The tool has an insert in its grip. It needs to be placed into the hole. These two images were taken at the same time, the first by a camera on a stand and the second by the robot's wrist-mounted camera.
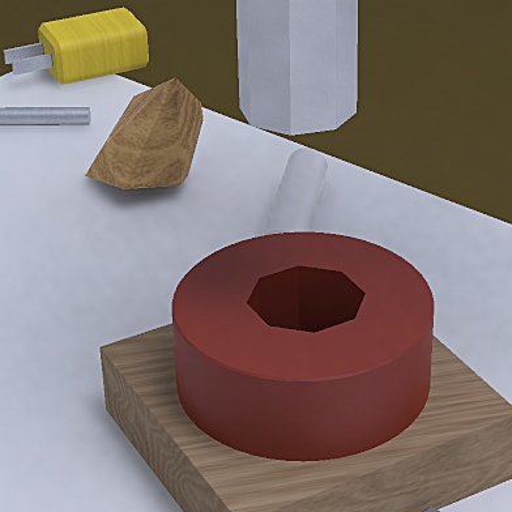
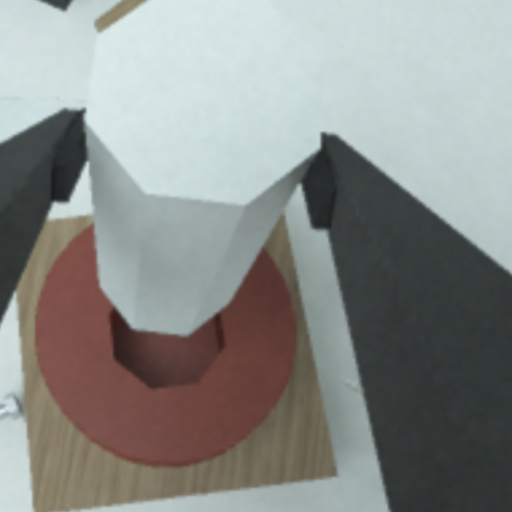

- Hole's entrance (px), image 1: (306, 298)
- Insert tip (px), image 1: (297, 109)
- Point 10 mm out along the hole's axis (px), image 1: (306, 269)
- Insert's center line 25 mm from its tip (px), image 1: (297, 22)
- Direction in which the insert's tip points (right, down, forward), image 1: [0.01, 0.85, 0.53]
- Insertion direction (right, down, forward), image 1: [0.01, 0.82, 0.57]
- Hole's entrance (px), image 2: (166, 329)
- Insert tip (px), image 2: (167, 268)
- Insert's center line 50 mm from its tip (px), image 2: (182, 199)
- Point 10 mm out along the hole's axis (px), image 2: (166, 322)
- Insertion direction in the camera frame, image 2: [0.06, 0.37, 0.93]
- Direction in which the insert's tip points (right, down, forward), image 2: [0.01, 0.35, 0.93]
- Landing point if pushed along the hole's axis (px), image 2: (165, 322)
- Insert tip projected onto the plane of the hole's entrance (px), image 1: (299, 300)

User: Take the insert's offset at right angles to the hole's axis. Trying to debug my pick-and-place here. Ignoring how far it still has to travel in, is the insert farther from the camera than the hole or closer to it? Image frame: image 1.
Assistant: Closer

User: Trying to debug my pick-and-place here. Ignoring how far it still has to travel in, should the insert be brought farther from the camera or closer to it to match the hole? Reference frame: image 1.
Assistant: Farther

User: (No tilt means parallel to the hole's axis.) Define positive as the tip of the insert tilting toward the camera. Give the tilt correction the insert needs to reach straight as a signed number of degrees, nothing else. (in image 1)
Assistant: -2.7

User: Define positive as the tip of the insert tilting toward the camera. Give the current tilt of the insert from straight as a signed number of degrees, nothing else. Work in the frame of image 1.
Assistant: 2.7

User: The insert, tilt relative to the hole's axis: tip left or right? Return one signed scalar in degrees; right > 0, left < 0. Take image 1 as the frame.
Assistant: 0.1

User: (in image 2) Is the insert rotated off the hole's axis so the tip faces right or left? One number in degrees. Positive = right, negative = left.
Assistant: -2.6

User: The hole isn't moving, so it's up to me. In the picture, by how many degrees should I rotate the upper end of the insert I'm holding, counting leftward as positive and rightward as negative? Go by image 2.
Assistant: 2.6°
